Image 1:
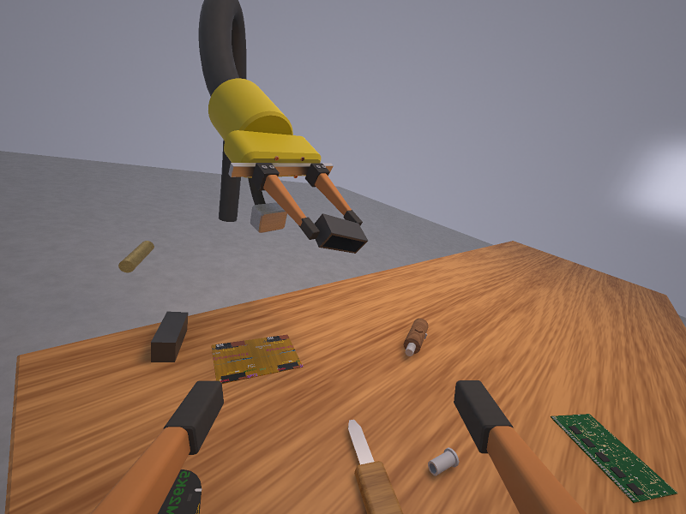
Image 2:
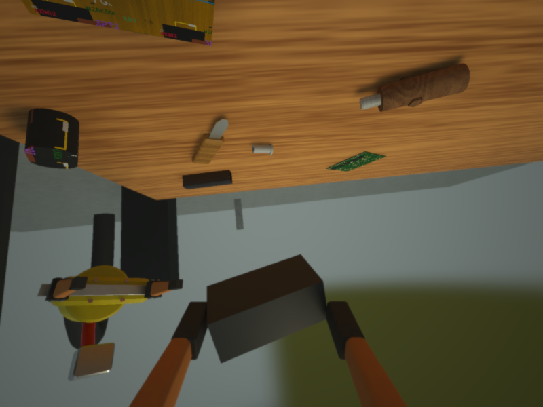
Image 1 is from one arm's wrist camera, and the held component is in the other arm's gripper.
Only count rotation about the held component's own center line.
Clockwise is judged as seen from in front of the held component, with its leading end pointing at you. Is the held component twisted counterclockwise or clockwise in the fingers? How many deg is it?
Clockwise, 12°
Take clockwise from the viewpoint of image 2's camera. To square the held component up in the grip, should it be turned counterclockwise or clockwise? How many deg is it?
Clockwise, 12°
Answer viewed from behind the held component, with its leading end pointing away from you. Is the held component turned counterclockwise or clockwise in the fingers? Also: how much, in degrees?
Counterclockwise, 12°
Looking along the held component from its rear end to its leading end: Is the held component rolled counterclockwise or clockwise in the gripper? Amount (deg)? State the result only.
Counterclockwise, 12°
